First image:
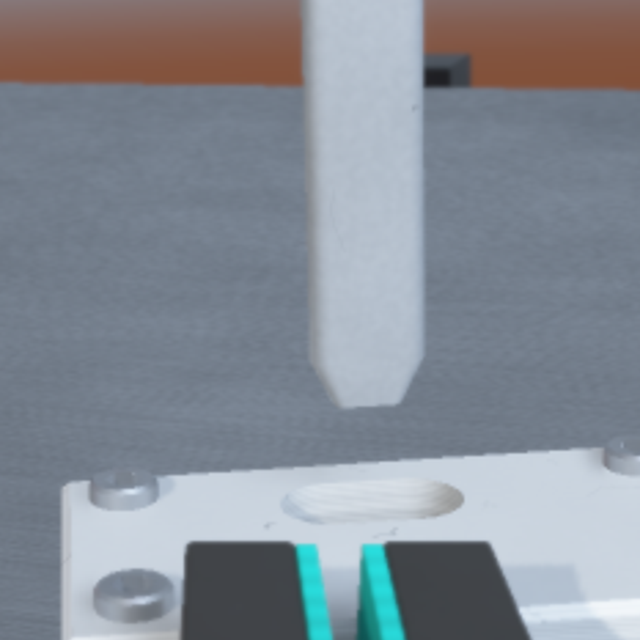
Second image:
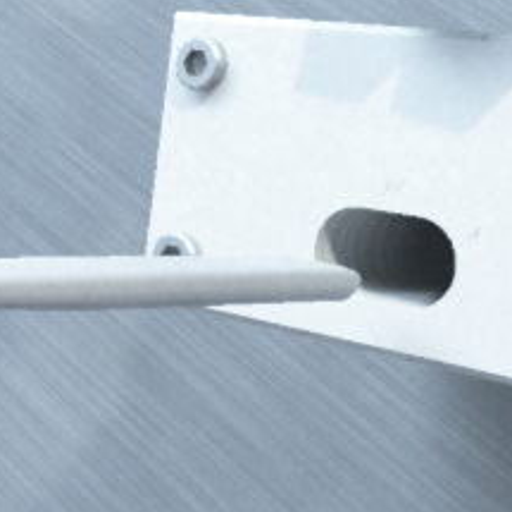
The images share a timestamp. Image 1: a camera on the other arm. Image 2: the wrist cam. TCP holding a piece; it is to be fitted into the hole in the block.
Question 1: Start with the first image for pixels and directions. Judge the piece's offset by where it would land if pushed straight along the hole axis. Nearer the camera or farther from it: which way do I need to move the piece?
Nearer the camera.
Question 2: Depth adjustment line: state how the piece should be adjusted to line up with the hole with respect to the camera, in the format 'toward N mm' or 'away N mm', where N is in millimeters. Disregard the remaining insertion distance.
toward 2 mm
